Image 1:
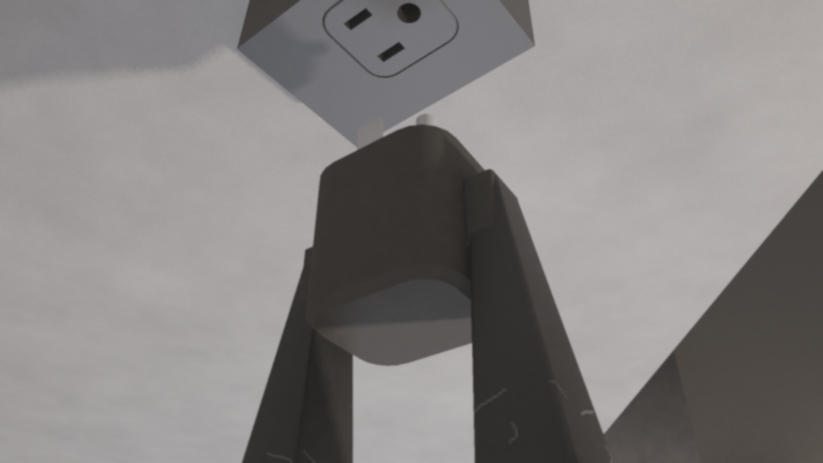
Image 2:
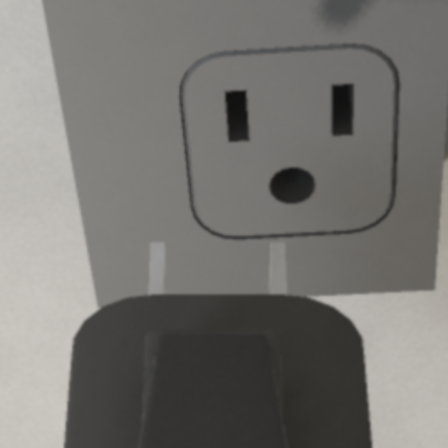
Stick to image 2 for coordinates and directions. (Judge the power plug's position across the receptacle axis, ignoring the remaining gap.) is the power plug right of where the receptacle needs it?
no
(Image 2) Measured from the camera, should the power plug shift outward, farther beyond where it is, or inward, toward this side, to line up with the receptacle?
Outward
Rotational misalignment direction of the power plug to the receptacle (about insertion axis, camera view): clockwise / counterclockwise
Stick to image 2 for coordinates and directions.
clockwise
